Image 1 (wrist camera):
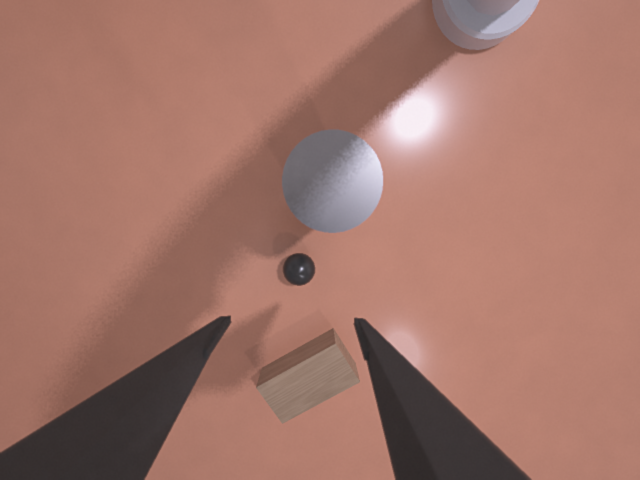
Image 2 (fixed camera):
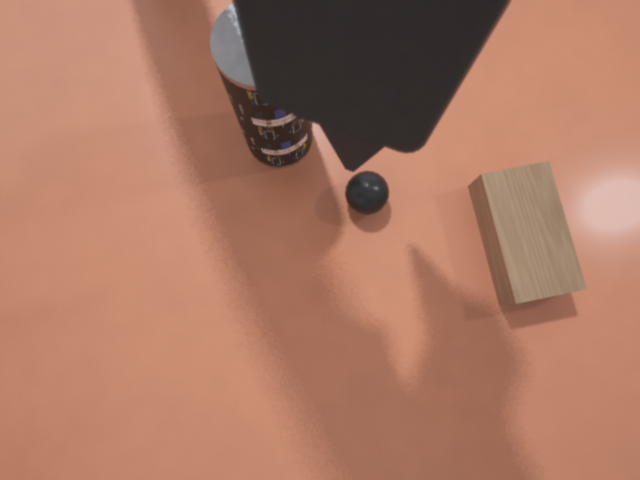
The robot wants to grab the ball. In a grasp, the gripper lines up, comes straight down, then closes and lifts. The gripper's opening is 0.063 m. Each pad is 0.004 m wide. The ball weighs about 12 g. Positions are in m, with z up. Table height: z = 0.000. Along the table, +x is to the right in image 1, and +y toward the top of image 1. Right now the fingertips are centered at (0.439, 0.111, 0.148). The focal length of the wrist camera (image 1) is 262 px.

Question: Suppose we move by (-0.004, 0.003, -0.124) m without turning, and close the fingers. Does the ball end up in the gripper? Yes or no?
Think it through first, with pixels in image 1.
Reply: Open fingertips: (266, 256) and (330, 258)
Their height above the table: 0.023 m
Way in: clear.
The fingers overlap it by 0.005 m from their tips.
They meet a corner or a slope.
That's too steep for friction to hold.
Answer: No

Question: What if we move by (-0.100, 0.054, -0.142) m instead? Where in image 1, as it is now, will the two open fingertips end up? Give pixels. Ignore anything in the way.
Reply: (172, 203) and (235, 205)

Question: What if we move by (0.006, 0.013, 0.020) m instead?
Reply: (227, 312) and (373, 315)

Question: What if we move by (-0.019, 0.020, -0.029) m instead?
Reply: (213, 266) and (317, 268)

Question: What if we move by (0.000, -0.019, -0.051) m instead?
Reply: (255, 310) and (342, 311)
